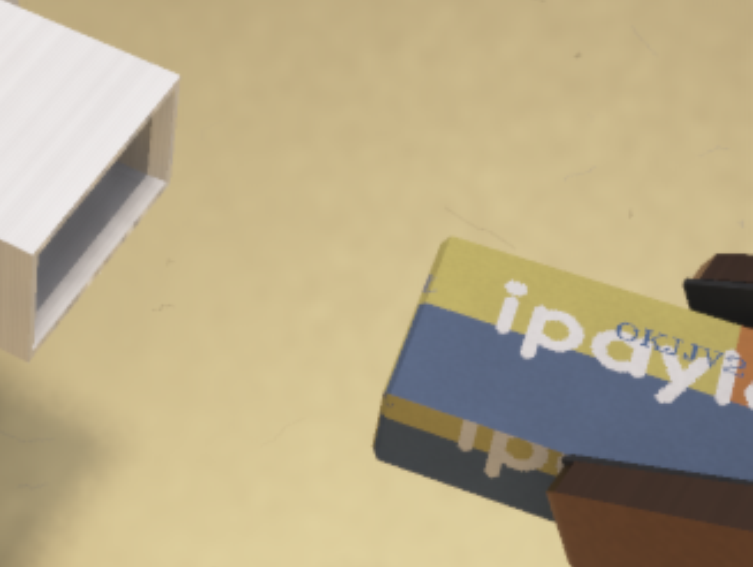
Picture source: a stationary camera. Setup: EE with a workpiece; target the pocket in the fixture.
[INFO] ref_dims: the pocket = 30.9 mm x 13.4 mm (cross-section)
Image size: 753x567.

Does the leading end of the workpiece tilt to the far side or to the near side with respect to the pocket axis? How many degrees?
Near side, 5°
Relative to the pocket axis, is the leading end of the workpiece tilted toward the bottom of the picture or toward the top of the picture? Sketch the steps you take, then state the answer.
Leading end at (407, 342)
30 mm back along its center line: (665, 427)
If it were straight, that would be at (654, 456)
The difference has a component of 30.8 px toward the top of the picture
At about 8.77 px/mm, that's 30.8 / 8.77 = 3.5 mm
Its rear end leans asin(3.5 / 30) = 7° that way, so its leading end points toward the bottom of the picture
=> Down
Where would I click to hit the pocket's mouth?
(105, 216)
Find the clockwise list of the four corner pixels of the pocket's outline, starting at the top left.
(166, 108), (160, 180), (42, 328), (45, 256)
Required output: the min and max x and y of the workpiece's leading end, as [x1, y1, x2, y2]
[372, 243, 440, 446]
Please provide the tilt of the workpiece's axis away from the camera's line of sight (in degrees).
86°
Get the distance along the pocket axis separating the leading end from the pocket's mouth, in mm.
40.7 mm
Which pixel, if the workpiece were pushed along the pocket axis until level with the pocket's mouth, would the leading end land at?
(110, 205)
